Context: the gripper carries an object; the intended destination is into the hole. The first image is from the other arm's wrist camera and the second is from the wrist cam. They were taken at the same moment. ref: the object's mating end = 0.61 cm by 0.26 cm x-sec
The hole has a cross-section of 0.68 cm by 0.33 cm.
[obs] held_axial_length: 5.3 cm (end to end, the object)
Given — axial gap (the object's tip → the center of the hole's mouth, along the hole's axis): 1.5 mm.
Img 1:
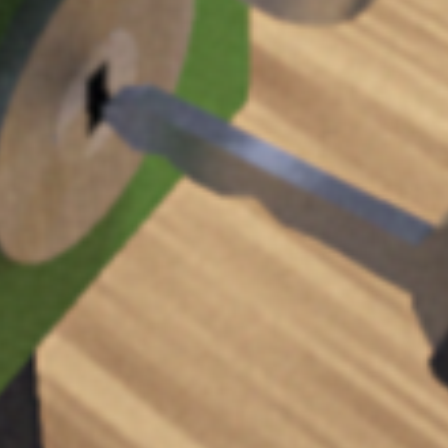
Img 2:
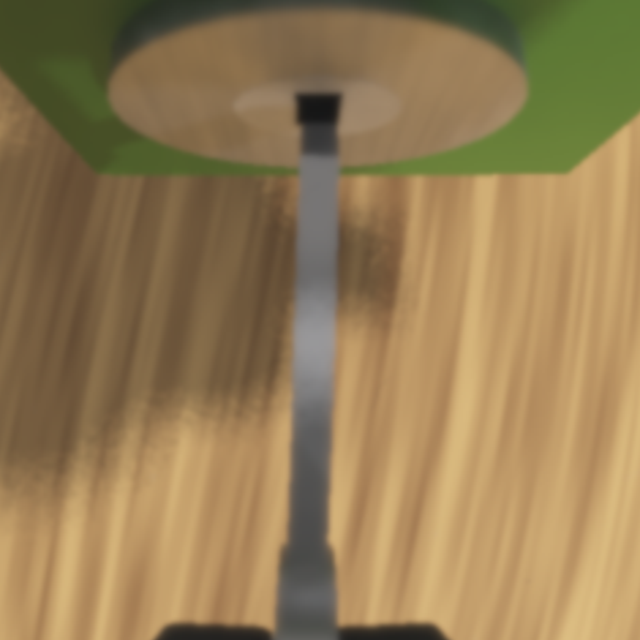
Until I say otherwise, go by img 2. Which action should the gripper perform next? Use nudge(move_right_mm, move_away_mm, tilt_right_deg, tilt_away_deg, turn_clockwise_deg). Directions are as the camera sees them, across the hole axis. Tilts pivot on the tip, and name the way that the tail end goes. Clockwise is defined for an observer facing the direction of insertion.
nudge(-0.1, 0.1, 2, 0, 0)
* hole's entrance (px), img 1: (97, 98)
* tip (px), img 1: (112, 103)
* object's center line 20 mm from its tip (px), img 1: (318, 207)
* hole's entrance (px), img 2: (318, 109)
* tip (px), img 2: (319, 128)
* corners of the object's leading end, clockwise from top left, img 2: (301, 123), (338, 124), (336, 133), (301, 132)
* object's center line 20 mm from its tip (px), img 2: (311, 414)
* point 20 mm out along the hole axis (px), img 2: (319, 392)
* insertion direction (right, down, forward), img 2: [0.00, -0.95, 0.30]
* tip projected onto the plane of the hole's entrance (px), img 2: (319, 108)
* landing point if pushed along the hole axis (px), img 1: (97, 96)
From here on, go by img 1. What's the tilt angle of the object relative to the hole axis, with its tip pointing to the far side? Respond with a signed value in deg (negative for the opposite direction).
1
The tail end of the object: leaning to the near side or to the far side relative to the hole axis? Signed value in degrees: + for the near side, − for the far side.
1
